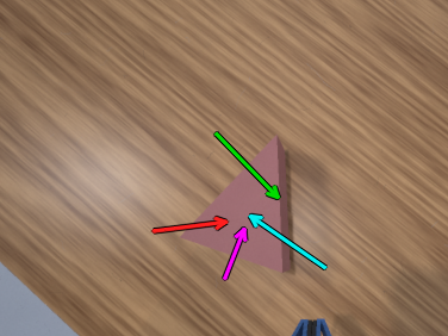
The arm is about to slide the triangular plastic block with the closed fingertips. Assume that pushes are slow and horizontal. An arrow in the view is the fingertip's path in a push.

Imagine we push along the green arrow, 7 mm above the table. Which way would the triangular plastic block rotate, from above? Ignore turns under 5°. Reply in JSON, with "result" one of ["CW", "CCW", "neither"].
{"result": "CW"}
